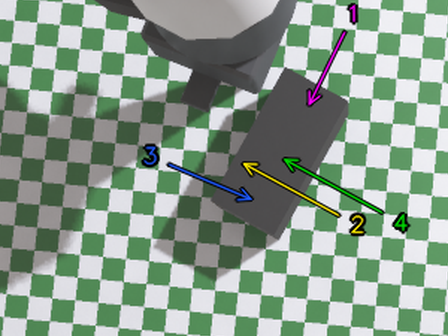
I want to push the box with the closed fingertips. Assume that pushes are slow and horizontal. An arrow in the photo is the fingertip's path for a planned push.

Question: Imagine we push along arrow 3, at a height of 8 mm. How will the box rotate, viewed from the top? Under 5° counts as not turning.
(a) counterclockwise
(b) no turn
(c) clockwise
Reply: a
